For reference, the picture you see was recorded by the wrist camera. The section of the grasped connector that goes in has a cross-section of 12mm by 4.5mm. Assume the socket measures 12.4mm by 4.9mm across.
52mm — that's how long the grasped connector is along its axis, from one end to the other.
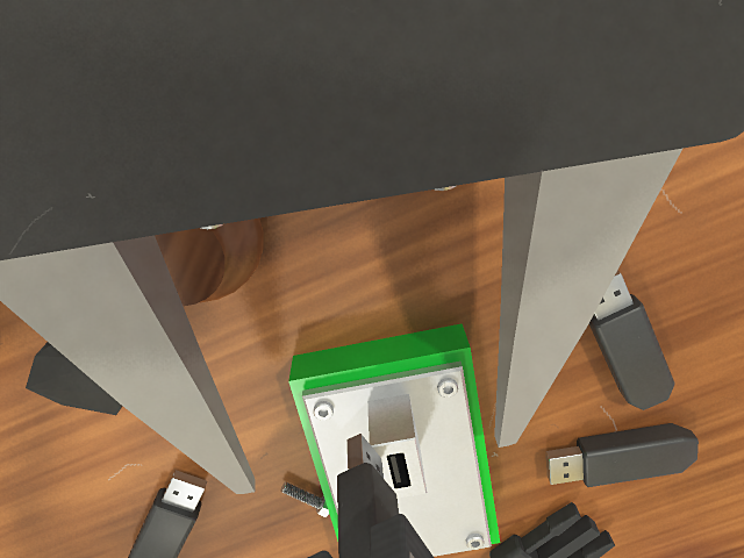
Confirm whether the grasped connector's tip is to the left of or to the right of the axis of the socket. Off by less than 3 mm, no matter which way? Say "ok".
left

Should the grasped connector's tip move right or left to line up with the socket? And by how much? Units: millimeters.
right, 9.1 mm

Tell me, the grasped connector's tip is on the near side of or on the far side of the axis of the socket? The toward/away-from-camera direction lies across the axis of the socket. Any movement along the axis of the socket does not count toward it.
near side

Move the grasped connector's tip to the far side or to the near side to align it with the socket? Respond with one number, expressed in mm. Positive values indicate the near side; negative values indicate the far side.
-9.3

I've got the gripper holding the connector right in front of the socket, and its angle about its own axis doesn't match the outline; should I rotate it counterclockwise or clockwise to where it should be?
Rotate it 18° clockwise.

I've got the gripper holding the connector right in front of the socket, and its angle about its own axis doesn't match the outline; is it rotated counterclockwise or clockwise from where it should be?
It's rotated 18° counterclockwise from where it should be.

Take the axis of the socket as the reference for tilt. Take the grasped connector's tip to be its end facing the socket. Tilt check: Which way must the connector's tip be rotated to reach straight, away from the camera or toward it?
The tip must be rotated 7° away from the camera.

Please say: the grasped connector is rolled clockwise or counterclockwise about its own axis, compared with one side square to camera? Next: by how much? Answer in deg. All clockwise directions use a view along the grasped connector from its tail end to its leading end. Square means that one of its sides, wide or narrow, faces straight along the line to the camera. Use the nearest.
counterclockwise, 26°

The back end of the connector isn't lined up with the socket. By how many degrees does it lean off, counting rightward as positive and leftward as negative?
+2°

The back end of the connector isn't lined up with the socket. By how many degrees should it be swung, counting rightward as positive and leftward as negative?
-2°
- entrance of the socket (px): (399, 471)
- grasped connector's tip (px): (364, 449)
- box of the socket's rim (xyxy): [386, 452, 411, 489]
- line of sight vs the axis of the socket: 42°

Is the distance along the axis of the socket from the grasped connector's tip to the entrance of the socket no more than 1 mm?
yes
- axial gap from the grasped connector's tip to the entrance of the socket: 0.9 mm
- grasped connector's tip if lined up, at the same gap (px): (399, 473)
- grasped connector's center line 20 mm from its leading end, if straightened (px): (366, 504)
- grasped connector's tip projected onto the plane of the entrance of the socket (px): (364, 446)
